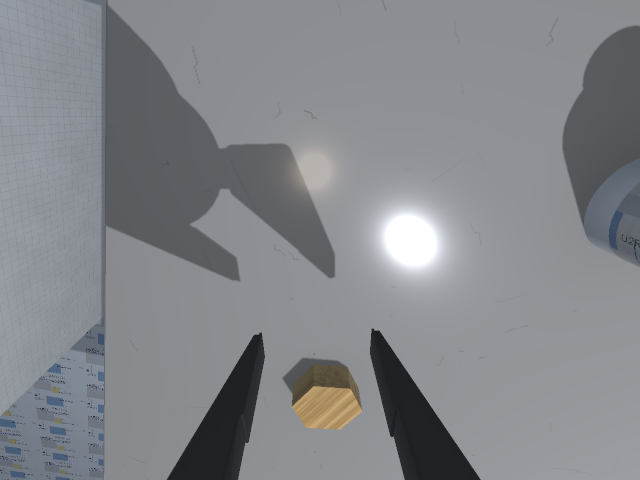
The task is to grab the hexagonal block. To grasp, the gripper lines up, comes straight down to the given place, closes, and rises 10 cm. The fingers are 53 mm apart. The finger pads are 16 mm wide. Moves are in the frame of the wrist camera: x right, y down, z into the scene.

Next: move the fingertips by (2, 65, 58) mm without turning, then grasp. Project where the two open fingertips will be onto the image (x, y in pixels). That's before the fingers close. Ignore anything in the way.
(283, 405) and (358, 402)

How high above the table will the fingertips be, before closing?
15 mm

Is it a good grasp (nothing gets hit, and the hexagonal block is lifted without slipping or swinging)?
No.
